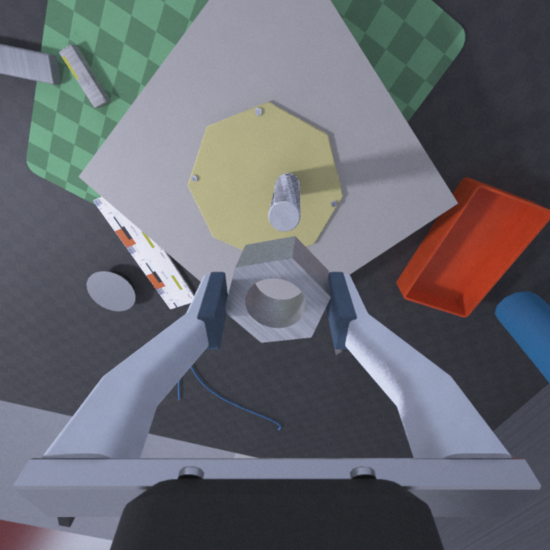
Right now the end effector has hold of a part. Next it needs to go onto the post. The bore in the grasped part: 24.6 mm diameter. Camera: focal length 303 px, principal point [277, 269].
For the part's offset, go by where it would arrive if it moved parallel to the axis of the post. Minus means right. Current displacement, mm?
-1.3 mm

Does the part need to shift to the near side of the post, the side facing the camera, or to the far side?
far

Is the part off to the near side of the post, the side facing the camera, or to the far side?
near
